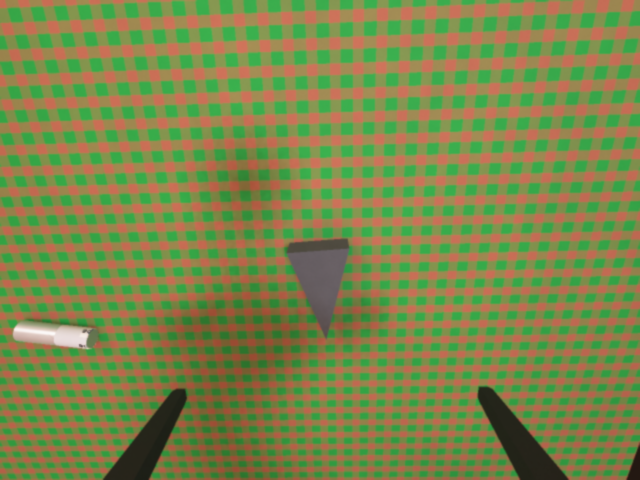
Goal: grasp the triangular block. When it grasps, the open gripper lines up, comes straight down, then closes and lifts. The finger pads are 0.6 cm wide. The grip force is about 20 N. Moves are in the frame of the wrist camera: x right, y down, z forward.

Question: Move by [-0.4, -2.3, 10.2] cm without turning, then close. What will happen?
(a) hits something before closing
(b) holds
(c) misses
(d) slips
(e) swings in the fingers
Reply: b

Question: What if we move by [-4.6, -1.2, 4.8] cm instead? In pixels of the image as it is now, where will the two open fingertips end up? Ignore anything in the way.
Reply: [131, 327] and [339, 324]

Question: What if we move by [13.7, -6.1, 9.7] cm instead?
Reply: [459, 231] and [625, 228]

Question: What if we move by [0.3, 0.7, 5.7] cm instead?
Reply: [233, 358] and [433, 356]

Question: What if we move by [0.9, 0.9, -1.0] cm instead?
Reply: [203, 432] and [520, 431]

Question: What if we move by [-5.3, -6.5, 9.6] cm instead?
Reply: [161, 225] and [324, 222]

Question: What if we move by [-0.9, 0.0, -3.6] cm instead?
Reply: [96, 454] and [506, 454]

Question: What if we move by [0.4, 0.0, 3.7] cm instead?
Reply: [225, 358] and [450, 356]

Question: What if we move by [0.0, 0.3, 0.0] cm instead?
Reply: [186, 402] and [477, 400]
